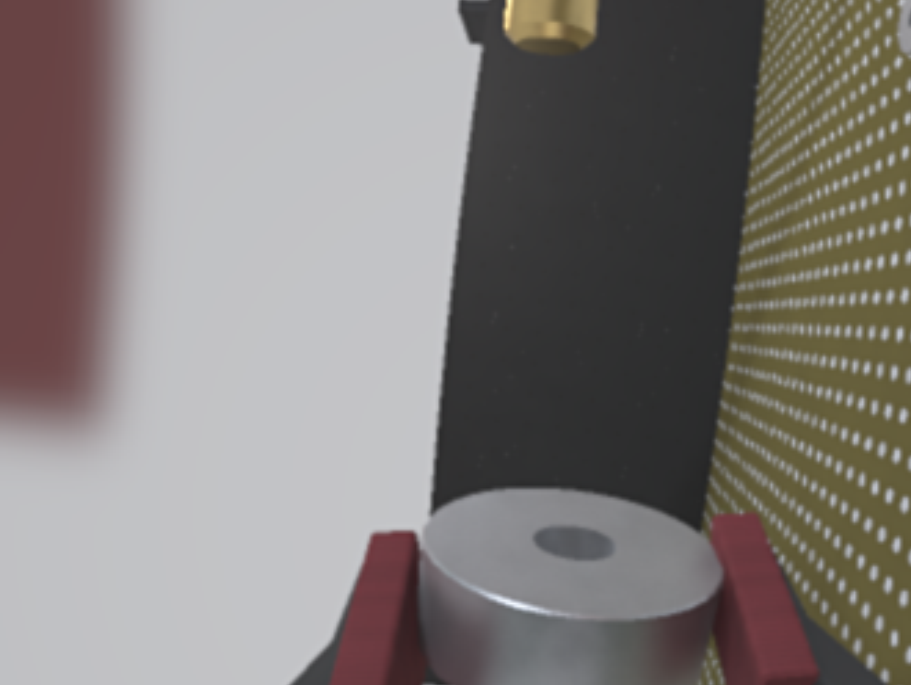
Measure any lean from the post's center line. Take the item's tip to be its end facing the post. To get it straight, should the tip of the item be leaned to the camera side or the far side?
Lean it 5° to the far side.
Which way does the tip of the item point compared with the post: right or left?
Right
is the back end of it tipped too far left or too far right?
left
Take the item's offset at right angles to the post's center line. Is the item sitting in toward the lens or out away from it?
out
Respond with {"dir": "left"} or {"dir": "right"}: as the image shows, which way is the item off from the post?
{"dir": "right"}
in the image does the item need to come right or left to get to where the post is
left
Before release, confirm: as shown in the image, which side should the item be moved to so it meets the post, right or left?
Left
